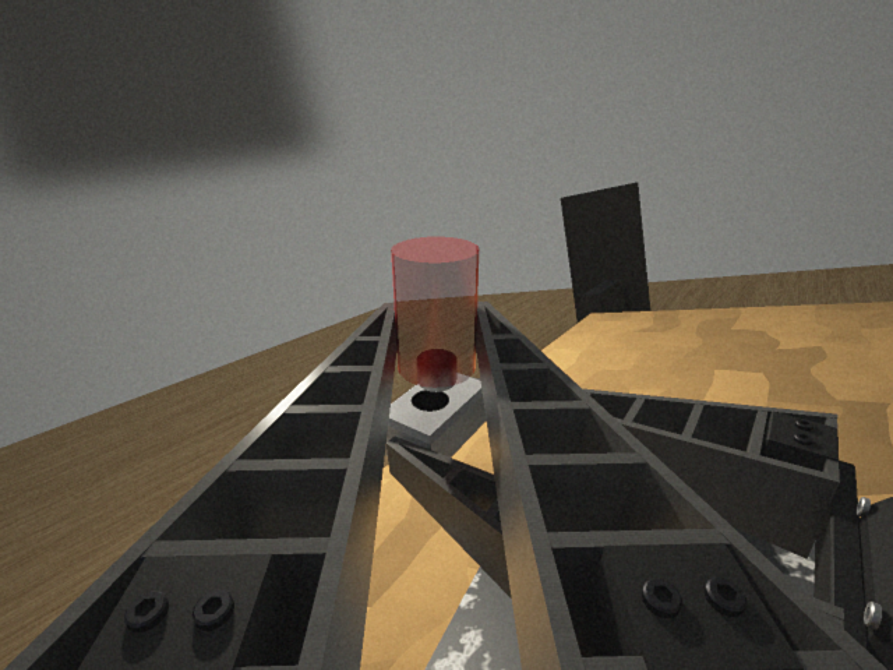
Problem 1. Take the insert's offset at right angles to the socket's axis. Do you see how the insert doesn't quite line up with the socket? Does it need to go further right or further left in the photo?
It needs to go further left.

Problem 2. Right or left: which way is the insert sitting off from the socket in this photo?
right

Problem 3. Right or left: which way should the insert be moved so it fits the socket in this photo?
left

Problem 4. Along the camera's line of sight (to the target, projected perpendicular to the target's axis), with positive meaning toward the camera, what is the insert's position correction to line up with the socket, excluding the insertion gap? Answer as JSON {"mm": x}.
{"mm": -1.9}

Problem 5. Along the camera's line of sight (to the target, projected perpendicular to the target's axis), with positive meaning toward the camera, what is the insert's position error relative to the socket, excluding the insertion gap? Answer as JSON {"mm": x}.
{"mm": 1.9}
